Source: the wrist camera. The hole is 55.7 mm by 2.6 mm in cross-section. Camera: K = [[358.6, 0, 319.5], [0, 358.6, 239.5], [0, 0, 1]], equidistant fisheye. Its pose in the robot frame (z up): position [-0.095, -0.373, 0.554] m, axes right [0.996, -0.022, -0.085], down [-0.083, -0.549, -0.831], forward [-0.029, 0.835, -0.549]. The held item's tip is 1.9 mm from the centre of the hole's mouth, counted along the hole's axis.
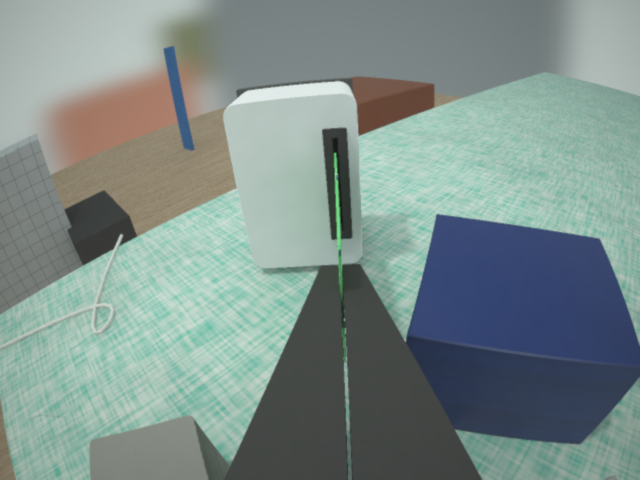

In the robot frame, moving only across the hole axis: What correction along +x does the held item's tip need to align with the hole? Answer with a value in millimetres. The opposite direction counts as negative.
0.7

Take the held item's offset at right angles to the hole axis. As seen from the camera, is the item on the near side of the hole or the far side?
far

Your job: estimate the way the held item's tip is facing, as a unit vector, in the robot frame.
[0.04, 1.00, -0.01]

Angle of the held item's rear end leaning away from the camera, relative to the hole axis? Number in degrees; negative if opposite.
-1

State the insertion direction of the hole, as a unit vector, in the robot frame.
[0.03, 1.00, 0.00]
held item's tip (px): (338, 200)
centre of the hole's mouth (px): (338, 188)
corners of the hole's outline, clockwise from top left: (332, 138), (337, 138), (343, 231), (339, 232)
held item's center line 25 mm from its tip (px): (339, 223)
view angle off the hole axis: 25°
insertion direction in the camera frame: [0.01, -0.55, 0.83]
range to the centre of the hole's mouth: 19.2 cm
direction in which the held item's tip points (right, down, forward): [0.02, -0.54, 0.84]
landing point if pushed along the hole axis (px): (337, 198)
